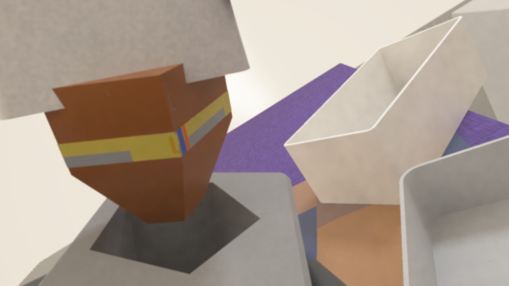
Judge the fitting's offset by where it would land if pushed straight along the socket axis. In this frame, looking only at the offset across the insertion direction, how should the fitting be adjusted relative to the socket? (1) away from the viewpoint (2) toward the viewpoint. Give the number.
2
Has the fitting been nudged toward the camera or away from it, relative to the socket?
Away from it
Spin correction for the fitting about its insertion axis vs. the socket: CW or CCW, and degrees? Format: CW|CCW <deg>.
CW 14
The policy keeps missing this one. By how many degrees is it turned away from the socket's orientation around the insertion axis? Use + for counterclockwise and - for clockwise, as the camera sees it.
14°
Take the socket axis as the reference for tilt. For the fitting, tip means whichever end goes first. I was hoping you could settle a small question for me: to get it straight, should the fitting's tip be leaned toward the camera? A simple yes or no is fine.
Yes
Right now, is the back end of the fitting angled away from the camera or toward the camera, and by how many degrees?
Toward the camera, 3 degrees
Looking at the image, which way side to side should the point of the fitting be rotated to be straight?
Left
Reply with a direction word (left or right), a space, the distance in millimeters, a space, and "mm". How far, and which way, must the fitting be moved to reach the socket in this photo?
right 0.7 mm
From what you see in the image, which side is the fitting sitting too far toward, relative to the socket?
The left
